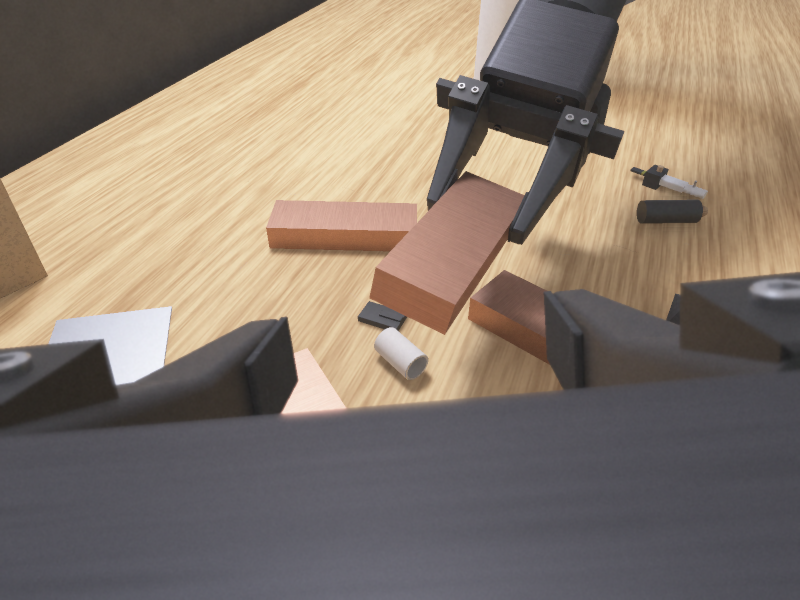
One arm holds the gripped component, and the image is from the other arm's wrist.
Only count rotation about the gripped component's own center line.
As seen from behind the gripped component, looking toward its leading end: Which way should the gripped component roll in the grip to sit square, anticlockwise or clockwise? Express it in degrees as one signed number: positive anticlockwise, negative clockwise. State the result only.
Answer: -4
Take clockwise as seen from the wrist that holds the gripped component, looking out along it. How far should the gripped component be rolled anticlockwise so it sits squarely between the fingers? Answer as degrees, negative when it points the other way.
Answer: -4
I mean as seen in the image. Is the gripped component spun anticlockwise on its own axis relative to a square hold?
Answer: no
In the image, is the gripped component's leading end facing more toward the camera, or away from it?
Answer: toward
